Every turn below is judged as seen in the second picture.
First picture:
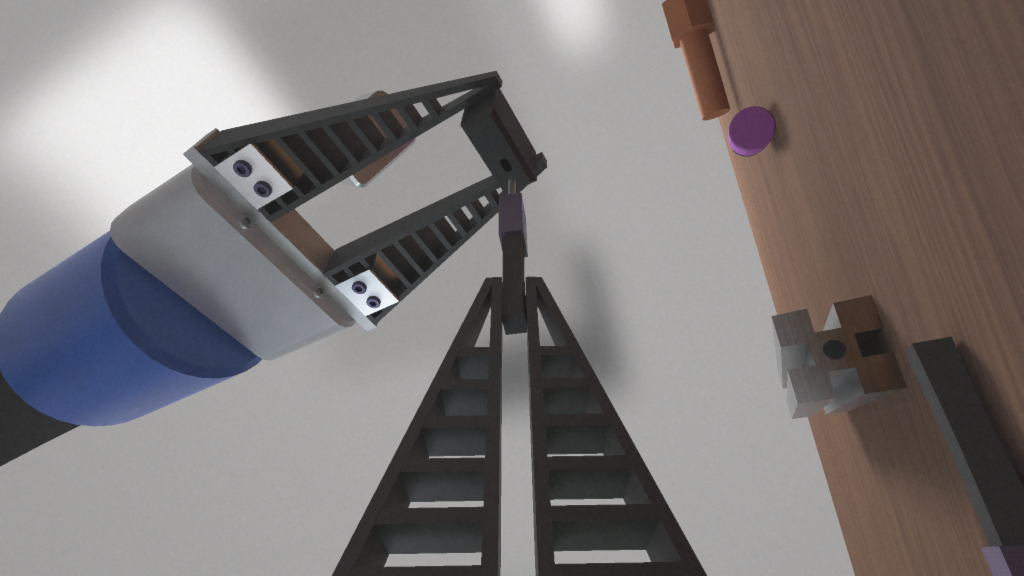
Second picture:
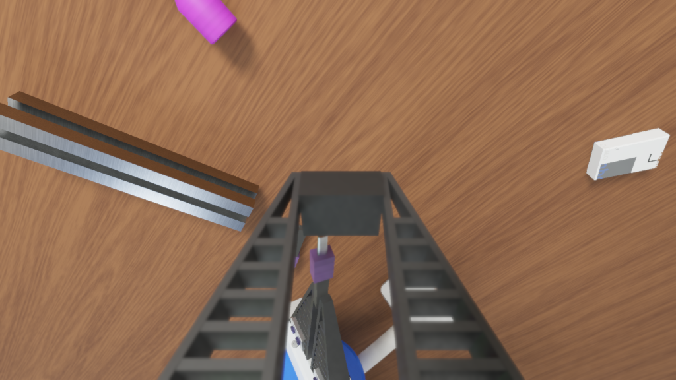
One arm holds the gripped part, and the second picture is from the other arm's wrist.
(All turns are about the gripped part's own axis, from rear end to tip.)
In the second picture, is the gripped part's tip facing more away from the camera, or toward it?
toward

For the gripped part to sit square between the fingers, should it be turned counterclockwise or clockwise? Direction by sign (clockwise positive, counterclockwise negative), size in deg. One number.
-8
